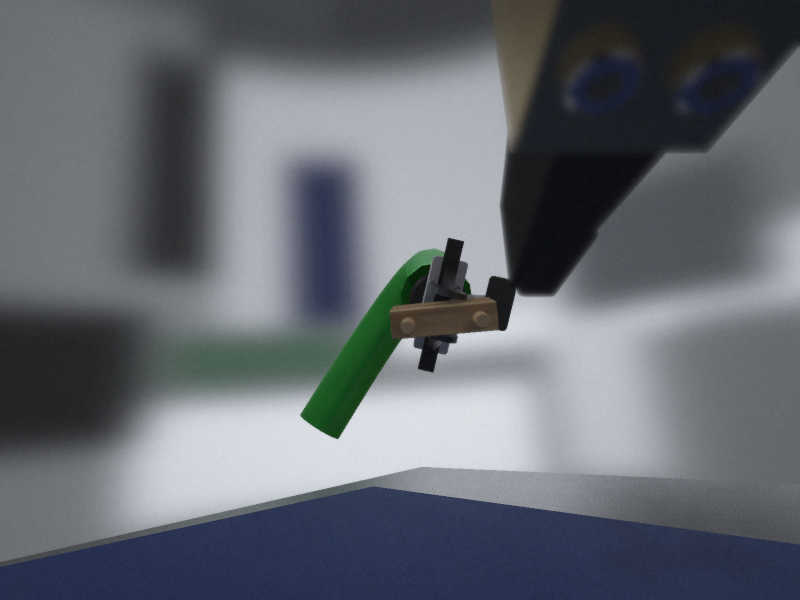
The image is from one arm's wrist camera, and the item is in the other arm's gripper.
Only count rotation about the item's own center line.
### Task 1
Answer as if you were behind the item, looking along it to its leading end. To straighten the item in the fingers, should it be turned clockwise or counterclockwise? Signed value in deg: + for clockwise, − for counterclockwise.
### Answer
-18

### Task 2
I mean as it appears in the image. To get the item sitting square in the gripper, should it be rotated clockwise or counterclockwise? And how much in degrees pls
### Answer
18° clockwise

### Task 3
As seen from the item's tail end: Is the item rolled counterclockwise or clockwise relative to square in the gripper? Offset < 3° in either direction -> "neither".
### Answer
clockwise

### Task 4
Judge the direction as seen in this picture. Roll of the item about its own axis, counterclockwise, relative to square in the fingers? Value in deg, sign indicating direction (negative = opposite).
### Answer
18
